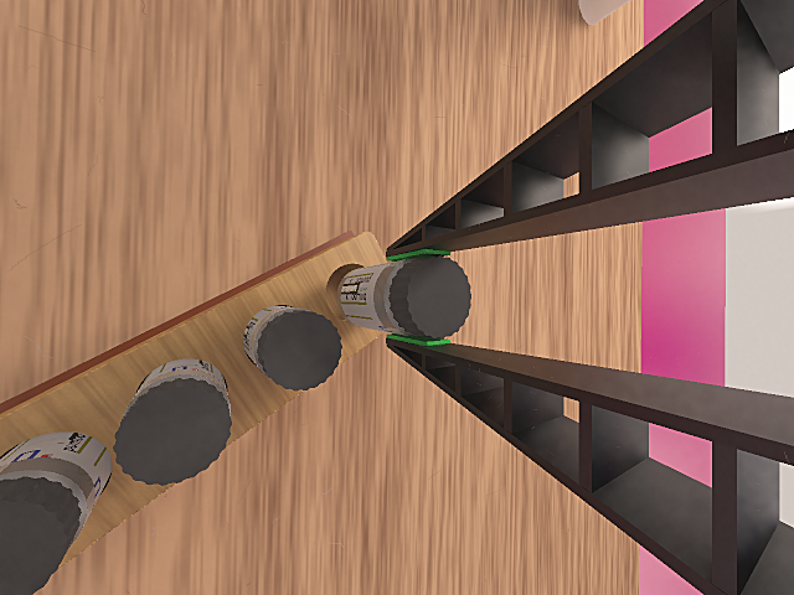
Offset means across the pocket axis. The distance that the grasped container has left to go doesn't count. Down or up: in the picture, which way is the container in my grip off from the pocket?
down
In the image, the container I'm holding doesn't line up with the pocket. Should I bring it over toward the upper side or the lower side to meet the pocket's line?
upper
